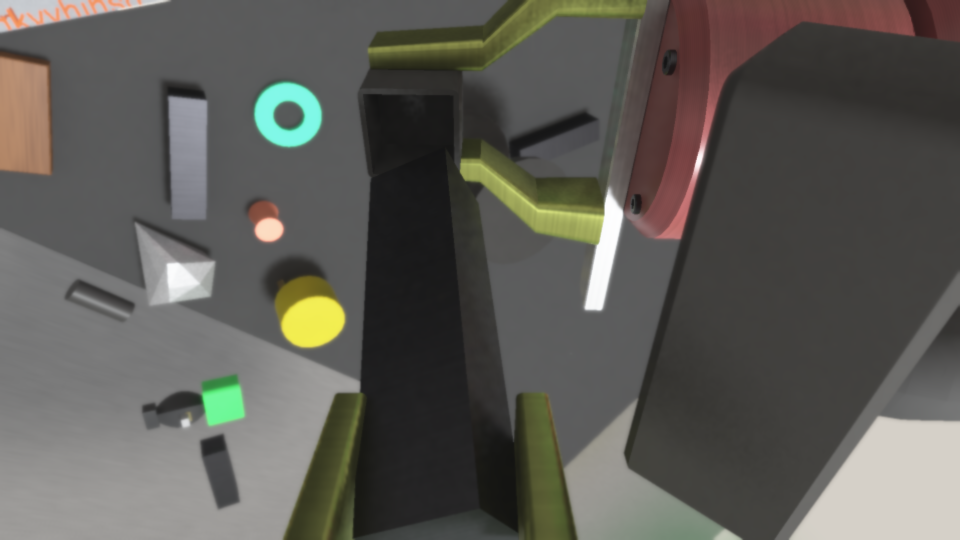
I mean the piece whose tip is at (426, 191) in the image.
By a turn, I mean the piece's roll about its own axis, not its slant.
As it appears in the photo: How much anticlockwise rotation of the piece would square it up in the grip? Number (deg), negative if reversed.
-22
